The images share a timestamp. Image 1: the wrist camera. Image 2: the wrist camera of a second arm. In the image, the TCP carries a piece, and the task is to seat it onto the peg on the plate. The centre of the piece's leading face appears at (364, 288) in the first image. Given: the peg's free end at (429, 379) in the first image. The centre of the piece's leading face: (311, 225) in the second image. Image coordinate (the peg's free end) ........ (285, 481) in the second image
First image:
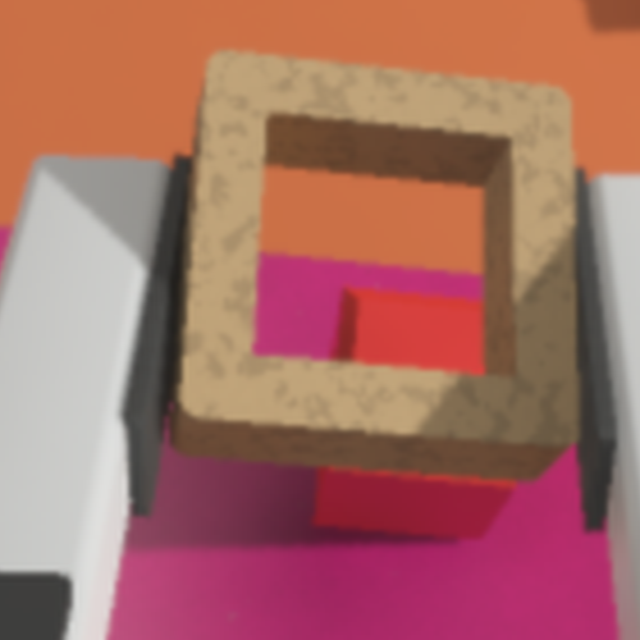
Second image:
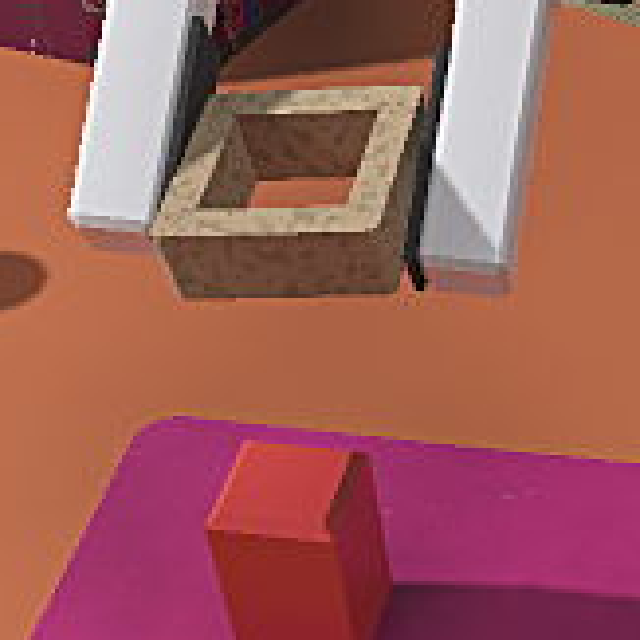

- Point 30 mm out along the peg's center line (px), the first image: (459, 298)
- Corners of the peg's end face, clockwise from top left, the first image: (359, 298), (508, 313), (501, 464), (346, 449)
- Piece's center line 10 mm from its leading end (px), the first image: (384, 247)
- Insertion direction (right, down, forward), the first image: [-0.07, 0.46, 0.88]
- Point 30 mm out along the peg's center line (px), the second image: (252, 334)
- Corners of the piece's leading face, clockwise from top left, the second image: (232, 159), (441, 151), (396, 297), (175, 302)
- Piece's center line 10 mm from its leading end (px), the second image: (292, 168)
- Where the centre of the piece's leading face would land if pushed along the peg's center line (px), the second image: (356, 465)
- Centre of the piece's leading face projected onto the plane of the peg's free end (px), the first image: (334, 418)

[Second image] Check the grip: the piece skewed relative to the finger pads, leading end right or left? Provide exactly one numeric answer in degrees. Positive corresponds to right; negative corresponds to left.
10

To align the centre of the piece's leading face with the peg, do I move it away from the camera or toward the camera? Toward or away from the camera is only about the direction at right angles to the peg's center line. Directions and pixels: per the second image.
Toward

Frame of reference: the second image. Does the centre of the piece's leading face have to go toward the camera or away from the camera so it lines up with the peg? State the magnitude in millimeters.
Toward, 0.8 mm
